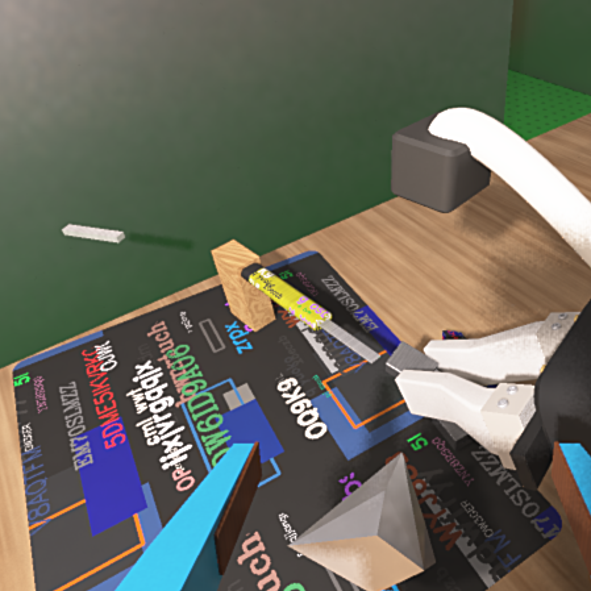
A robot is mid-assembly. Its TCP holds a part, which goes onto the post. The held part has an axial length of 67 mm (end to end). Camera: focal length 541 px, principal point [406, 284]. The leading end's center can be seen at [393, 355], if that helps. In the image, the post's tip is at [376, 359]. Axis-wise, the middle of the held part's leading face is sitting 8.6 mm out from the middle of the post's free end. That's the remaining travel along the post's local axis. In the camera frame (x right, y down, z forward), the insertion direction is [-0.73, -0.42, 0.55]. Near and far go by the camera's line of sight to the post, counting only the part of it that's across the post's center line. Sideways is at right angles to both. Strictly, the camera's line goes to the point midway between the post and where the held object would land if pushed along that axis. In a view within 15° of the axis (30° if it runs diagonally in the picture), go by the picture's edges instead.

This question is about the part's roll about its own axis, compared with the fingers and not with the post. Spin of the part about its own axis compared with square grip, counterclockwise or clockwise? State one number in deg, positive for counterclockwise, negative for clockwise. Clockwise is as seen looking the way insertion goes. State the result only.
15

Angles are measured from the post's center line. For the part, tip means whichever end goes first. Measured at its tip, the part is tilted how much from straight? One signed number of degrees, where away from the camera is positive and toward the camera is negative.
-18°

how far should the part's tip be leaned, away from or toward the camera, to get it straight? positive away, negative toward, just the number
+18°
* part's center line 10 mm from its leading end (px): [410, 366]
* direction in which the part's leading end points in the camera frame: [-0.84, -0.48, 0.26]
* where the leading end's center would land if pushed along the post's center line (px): [382, 347]
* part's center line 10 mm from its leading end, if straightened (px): [408, 365]
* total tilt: 18°
